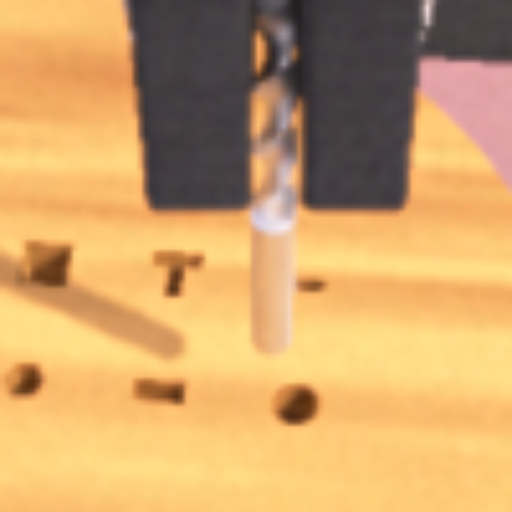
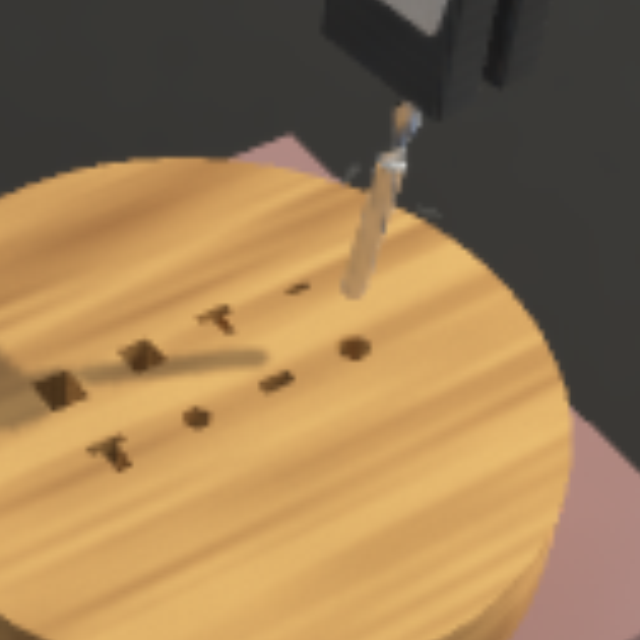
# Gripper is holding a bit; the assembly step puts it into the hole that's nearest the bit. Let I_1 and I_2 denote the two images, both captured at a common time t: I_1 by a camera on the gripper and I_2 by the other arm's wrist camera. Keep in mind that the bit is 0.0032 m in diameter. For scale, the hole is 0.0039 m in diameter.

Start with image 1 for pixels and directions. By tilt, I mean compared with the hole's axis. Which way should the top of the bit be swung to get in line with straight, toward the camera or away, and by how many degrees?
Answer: Away from the camera, 6°
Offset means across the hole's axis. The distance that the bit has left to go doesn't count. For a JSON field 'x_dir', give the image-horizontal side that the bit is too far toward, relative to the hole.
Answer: left
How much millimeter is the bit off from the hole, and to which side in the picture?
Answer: 1.9 mm to the left
